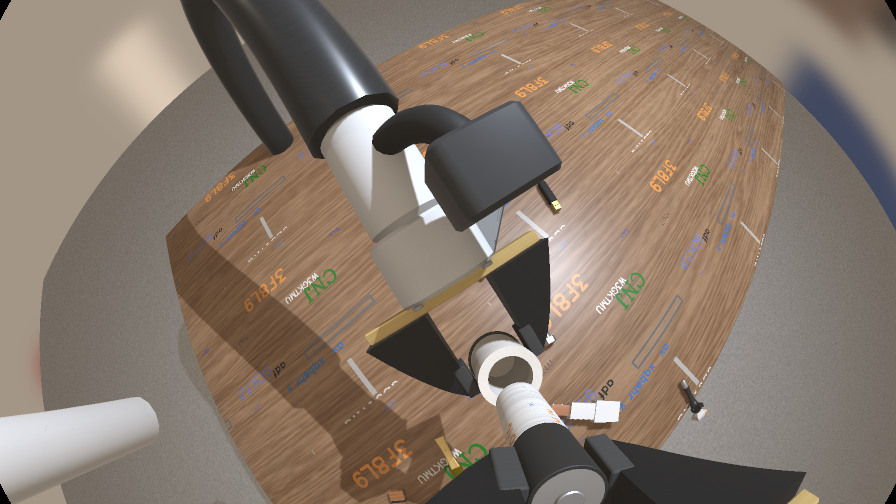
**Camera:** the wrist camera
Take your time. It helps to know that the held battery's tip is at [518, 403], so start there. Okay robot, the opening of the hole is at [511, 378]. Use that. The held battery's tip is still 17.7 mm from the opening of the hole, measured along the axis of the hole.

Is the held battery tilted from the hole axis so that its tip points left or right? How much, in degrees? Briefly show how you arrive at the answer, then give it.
Tip at [518, 403]
50 mm back along its center line: [551, 467]
If it were straight, that would be at [560, 465]
The difference has a component of 8.6 px left
At about 3.77 px/mm, that's 8.6 / 3.77 = 2.3 mm
Its back end leans asin(2.3 / 50) = 3° that way, so its tip points right
Final answer: 3 degrees right
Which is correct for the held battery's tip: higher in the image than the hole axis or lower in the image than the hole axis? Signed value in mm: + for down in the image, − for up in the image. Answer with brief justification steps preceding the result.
Tip at [518, 403], hole at [511, 378]
Gap along the axis ≈ 17.7 mm
Pushed straight in, it lands at [510, 390]
Its miss has a component of 12.3 px down in the image
Scale that way ≈ 2.08 px/mm
Offset = 12.3 / 2.08 = 5.9 mm
Final answer: 5.9
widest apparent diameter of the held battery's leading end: 46 px
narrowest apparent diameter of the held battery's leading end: 40 px
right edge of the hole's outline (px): [533, 376]
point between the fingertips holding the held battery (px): [547, 460]
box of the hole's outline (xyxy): [488, 355, 532, 399]
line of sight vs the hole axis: 20 degrees
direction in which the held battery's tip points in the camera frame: [0.04, 0.13, 0.99]
